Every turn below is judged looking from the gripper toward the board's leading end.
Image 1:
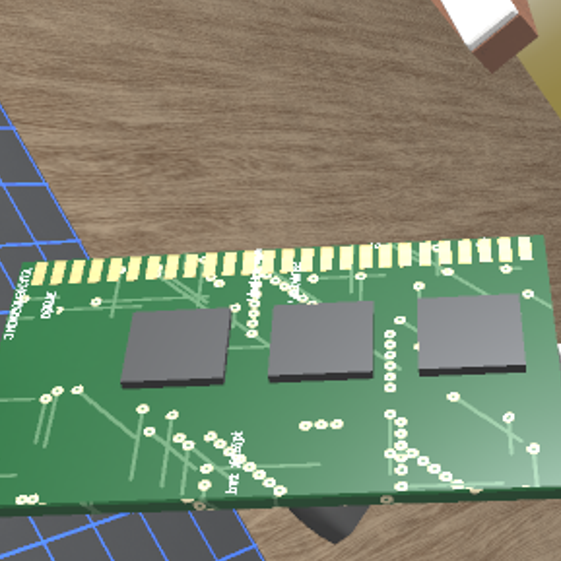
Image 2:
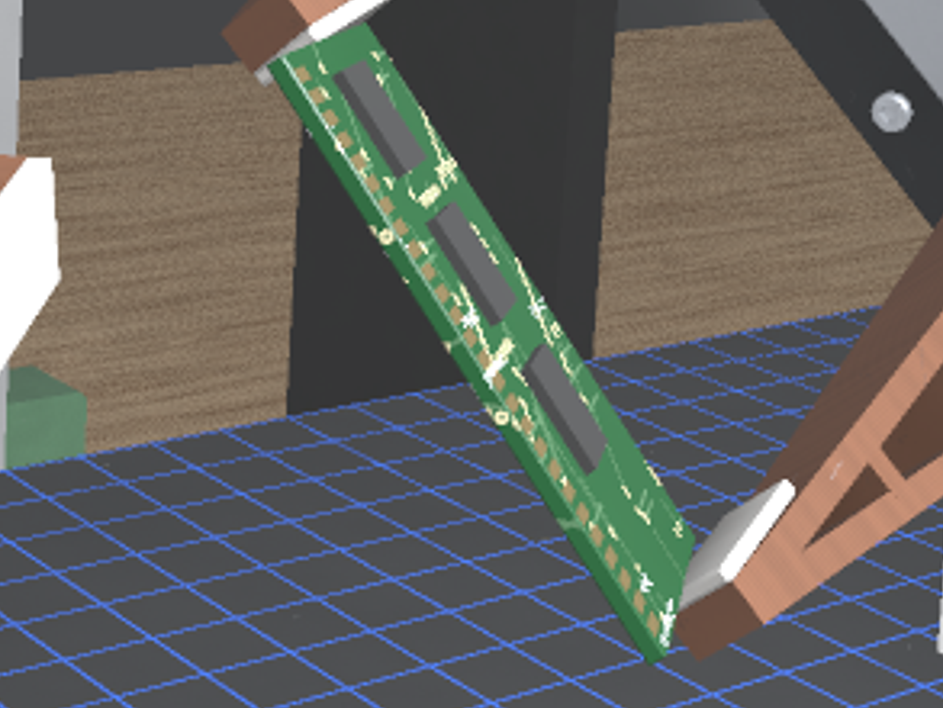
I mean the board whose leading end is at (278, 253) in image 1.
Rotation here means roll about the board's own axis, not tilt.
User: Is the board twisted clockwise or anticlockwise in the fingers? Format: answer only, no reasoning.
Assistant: Anticlockwise
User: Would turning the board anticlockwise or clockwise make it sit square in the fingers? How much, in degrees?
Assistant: 4.7 deg clockwise
